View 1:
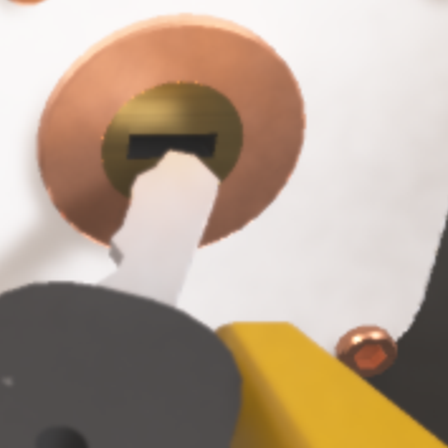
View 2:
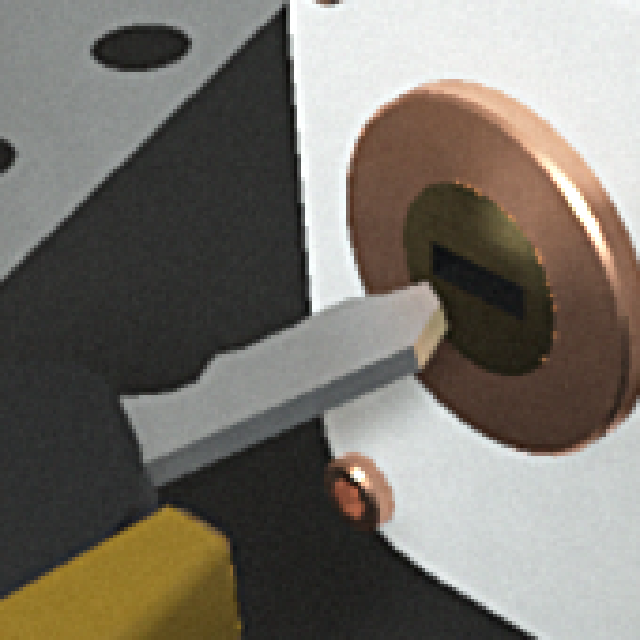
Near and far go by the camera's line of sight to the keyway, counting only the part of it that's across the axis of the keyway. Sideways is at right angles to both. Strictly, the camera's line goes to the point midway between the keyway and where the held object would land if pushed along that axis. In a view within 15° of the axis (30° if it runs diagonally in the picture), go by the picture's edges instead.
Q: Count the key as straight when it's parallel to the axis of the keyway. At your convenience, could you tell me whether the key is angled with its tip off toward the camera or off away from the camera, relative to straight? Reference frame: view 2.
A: Toward
